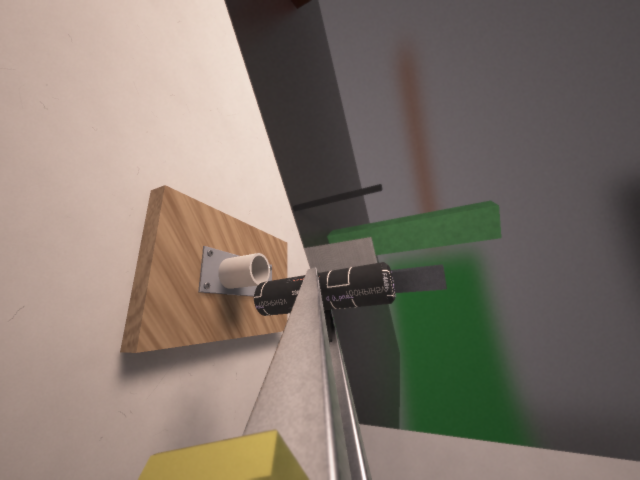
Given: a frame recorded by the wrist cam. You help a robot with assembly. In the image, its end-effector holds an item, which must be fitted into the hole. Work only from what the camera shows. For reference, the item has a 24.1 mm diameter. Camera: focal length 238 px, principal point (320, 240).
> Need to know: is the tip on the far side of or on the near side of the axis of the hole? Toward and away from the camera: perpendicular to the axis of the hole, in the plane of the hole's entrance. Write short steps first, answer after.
Tip at (262, 298), hole at (260, 269)
Gap along the axis ≈ 23.3 mm
Pushed straight in, it lands at (238, 300)
Its miss has a component of 24.3 px to the near side
Scale that way ≈ 0.8 px/mm
Offset = 24.3 / 0.8 = 30.4 mm
=> Near side

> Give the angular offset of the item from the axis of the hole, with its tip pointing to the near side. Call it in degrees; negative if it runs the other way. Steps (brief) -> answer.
Tip at (262, 298)
50 mm back along its center line: (324, 290)
If it were straight, that would be at (326, 293)
The difference has a component of 0.8 px to the near side
At about 0.6 px/mm, that's 0.8 / 0.6 = 1.3 mm
Its back end leans asin(1.3 / 50) = 1° that way, so its tip points to the far side
=> -1

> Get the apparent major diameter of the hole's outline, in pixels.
27 px

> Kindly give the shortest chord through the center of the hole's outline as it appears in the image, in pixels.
17 px

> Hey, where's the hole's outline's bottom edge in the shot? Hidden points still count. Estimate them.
(261, 282)
